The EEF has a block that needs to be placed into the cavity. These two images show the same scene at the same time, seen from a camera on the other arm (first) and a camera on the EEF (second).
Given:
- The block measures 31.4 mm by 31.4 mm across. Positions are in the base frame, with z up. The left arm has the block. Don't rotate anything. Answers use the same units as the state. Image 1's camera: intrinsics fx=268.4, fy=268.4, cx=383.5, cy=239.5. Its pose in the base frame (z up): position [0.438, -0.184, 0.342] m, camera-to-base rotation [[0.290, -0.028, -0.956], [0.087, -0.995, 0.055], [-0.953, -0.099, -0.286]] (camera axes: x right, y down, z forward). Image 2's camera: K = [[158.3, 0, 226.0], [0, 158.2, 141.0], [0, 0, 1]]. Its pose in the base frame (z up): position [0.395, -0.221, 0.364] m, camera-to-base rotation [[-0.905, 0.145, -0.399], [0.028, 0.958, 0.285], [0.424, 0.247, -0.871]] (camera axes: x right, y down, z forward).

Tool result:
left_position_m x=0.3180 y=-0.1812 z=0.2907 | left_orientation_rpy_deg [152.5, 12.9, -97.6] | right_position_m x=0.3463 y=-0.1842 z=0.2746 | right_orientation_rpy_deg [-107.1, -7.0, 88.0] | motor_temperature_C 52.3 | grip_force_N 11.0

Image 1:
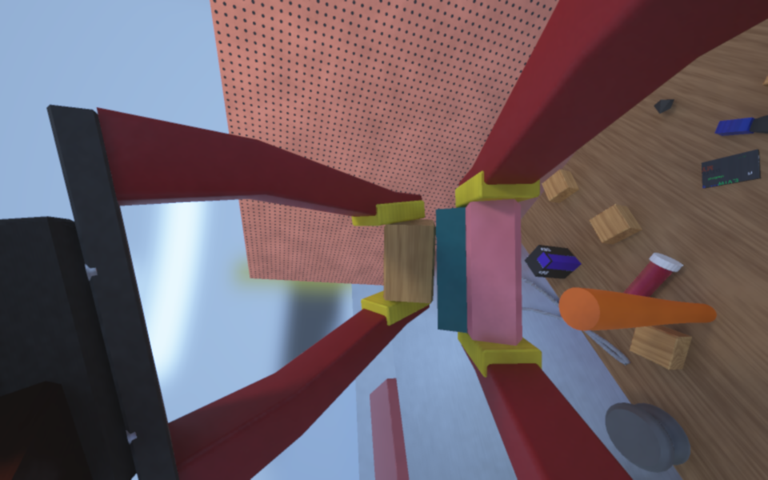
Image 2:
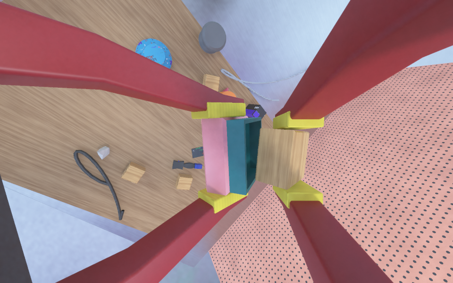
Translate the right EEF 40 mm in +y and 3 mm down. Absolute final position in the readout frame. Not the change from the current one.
x=0.3463 y=-0.1442 z=0.2716
